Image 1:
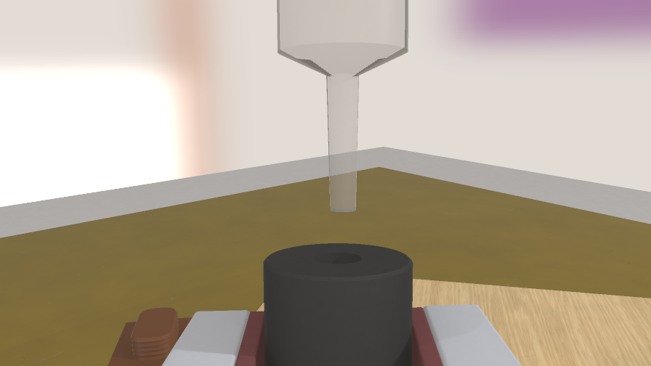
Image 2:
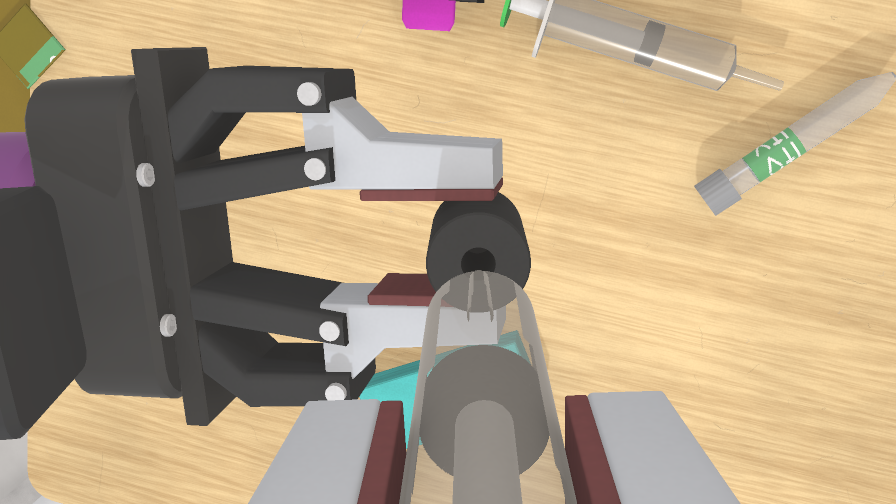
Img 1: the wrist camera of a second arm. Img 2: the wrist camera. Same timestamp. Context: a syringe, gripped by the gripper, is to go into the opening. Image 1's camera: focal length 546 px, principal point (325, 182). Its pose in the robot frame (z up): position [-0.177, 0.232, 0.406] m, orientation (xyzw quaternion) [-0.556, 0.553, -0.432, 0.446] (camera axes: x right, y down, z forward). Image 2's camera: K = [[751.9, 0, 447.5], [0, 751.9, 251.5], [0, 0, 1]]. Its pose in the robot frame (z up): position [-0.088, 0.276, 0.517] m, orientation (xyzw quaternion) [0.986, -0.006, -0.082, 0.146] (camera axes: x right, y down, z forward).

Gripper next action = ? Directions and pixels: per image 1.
It's lined up and straight, so guide it straight in.
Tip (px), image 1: (342, 210)
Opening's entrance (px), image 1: (337, 258)
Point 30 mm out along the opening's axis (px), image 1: (337, 36)
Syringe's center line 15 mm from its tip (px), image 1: (342, 99)
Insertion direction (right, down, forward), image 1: [0.01, 1.00, 0.10]
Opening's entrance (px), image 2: (478, 264)
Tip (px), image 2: (478, 278)
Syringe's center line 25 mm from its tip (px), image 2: (480, 331)
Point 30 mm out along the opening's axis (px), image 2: (480, 323)
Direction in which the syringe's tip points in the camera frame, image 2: [0.03, -0.29, 0.96]
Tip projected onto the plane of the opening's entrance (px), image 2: (478, 267)
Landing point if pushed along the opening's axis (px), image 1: (343, 258)
